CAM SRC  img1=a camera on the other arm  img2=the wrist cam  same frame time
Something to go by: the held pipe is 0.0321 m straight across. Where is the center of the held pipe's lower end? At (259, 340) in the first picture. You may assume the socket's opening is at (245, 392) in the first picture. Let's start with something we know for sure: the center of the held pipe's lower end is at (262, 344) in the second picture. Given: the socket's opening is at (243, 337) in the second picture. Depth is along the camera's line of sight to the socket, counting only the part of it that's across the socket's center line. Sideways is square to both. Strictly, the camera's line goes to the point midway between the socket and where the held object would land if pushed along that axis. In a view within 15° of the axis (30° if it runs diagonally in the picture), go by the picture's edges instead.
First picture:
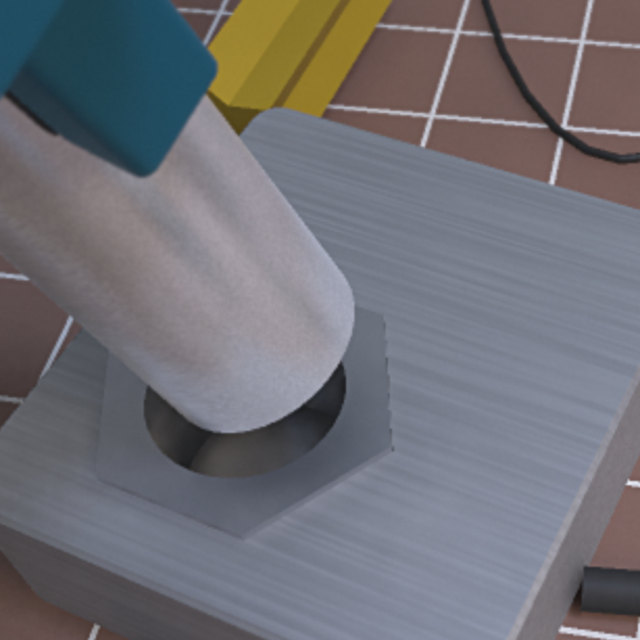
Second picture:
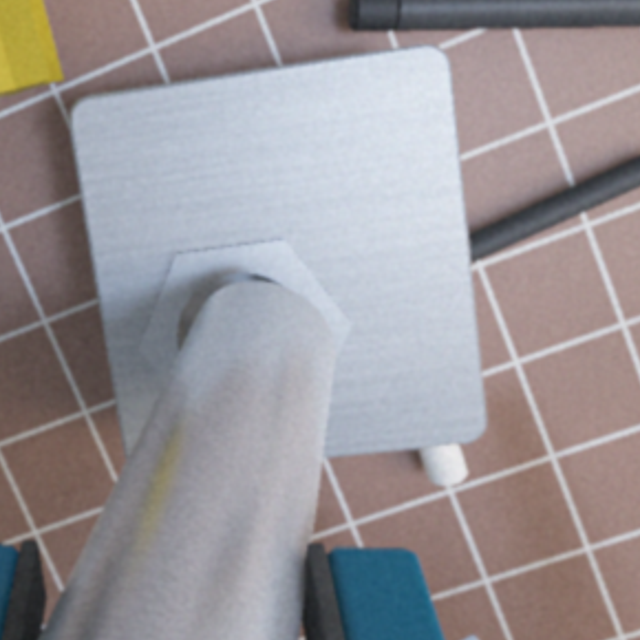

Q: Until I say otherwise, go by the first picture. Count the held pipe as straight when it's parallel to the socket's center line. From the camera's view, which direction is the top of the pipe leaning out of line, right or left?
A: Left

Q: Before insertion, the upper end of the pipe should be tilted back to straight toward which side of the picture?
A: Right
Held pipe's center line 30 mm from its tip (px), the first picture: (140, 211)
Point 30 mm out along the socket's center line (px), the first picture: (198, 262)
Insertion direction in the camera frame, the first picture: [0.05, 0.54, 0.84]
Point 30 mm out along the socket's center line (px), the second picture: (251, 390)
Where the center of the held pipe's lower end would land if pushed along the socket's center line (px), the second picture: (258, 325)
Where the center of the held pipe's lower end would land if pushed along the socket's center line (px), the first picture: (274, 389)

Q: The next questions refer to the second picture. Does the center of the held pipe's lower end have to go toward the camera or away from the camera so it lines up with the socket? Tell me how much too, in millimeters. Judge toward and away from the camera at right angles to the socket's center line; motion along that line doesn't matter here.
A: Away, 2.2 mm

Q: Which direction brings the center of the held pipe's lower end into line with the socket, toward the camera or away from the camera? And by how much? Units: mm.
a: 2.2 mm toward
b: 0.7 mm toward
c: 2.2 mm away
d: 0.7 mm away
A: c
